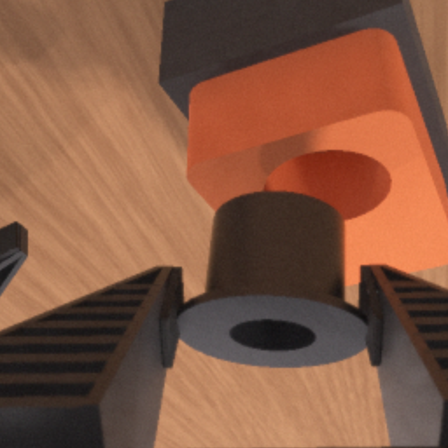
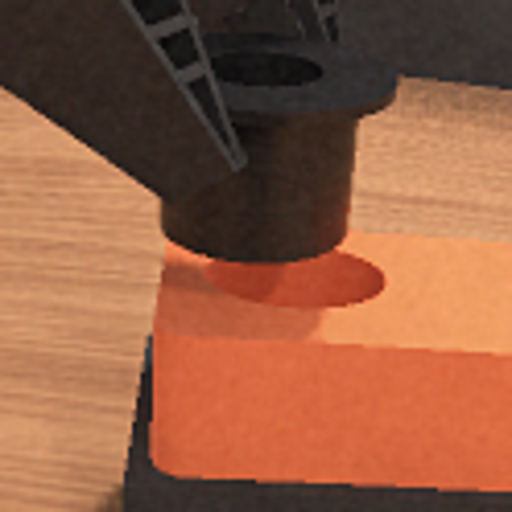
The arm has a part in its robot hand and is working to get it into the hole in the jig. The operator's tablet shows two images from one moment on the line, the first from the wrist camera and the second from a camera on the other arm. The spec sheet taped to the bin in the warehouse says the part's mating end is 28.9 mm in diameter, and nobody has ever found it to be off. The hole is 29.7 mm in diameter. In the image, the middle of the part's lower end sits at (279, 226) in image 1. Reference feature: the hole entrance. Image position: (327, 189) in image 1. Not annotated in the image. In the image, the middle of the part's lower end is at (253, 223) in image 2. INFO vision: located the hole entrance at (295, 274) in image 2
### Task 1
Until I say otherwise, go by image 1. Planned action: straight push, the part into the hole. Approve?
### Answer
Not yet. Tilt the part's back end 5 degrees right, pivoting on its leading end. Shift the part 11.4 mm right and 4.2 mm to the far side. Then slide it straight in.
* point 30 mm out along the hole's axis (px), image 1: (338, 307)
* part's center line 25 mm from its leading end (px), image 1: (272, 334)
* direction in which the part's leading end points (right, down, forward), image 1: [0.05, -0.86, 0.51]
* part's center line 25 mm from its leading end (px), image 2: (263, 70)
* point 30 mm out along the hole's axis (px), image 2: (309, 98)
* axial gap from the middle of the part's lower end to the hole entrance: 11.8 mm
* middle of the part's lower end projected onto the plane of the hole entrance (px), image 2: (249, 293)
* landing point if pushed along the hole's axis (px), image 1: (277, 182)
